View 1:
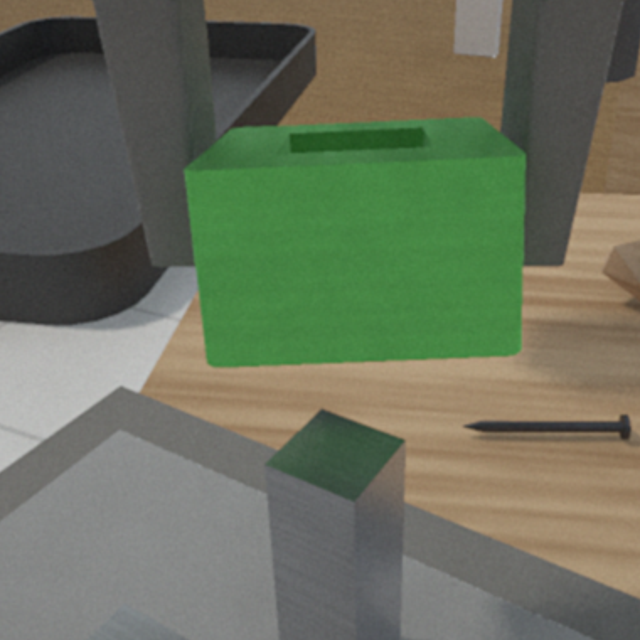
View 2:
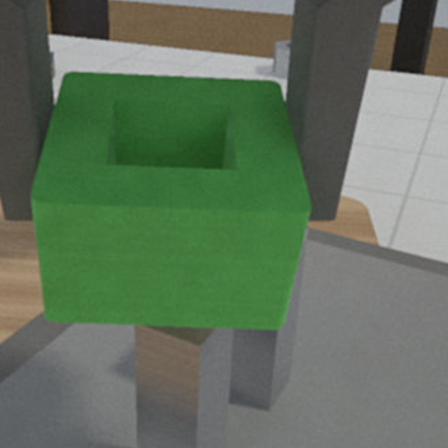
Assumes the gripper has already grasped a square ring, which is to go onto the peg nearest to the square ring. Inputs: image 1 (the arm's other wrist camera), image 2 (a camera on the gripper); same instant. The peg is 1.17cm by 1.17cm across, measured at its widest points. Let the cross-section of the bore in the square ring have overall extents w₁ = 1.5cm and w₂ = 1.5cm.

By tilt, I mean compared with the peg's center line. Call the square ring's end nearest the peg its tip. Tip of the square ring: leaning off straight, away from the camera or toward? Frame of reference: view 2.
Away

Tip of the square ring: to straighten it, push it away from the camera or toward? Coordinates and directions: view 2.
Toward

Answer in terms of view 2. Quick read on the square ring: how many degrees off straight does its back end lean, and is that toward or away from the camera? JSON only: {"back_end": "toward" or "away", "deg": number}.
{"back_end": "toward", "deg": 12}

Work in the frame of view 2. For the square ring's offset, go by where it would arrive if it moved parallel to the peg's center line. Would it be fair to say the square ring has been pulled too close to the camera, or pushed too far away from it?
pulled

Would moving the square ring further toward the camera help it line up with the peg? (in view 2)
No

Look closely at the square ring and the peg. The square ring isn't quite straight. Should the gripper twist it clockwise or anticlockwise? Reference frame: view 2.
clockwise

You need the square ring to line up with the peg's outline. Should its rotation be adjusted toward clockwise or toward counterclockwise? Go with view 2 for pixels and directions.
It should be adjusted toward clockwise.

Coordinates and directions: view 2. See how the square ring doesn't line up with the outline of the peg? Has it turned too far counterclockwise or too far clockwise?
counterclockwise

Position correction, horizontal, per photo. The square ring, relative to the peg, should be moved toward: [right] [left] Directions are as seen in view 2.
Right

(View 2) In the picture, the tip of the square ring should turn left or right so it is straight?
right

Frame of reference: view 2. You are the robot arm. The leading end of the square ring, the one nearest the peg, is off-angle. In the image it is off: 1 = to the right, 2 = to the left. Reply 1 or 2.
2
